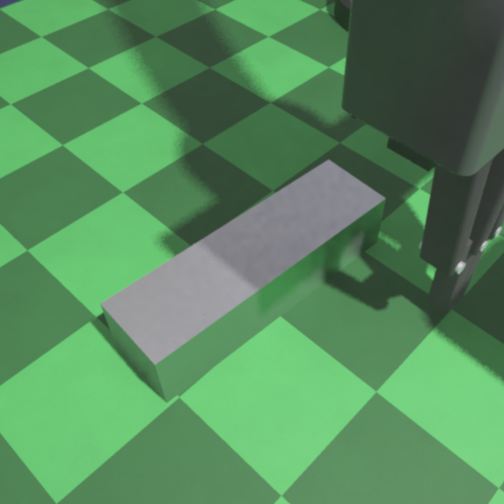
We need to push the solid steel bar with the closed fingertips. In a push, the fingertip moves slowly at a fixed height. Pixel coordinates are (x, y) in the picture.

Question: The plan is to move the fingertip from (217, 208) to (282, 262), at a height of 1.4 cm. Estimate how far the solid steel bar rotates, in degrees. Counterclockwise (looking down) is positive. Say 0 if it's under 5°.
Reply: -16
